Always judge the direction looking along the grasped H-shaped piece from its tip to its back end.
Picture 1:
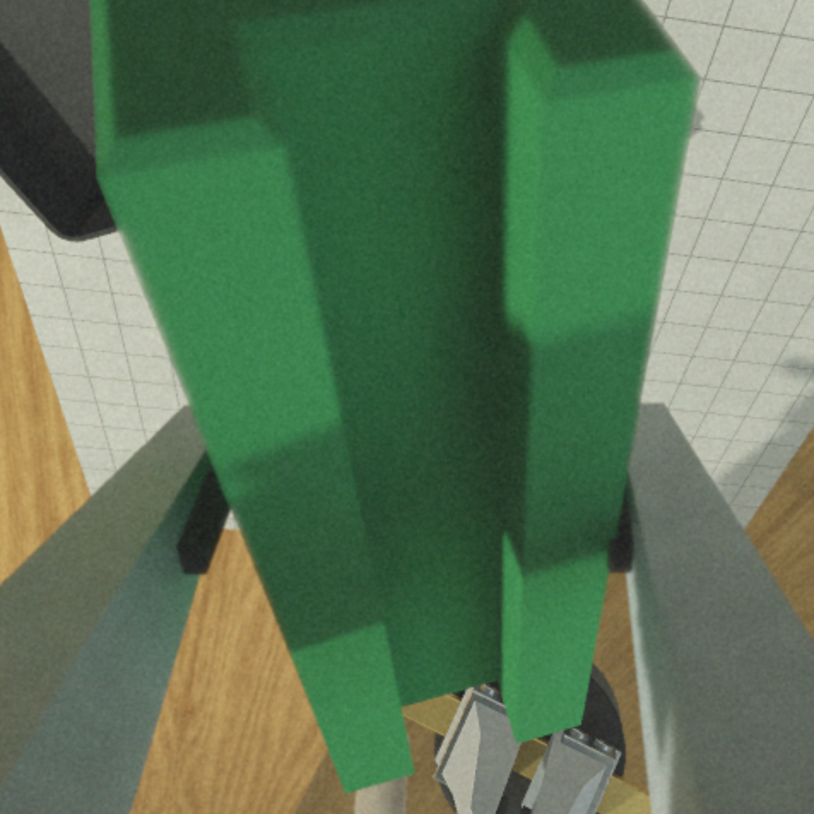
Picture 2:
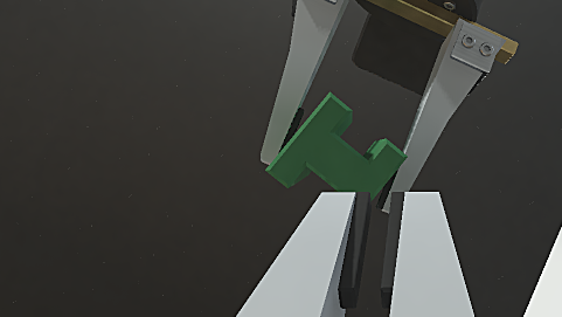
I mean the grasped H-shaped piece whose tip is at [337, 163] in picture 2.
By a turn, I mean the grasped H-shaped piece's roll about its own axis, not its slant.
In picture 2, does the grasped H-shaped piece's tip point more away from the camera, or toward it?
Toward
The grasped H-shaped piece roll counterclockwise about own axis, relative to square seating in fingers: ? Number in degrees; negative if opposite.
-17
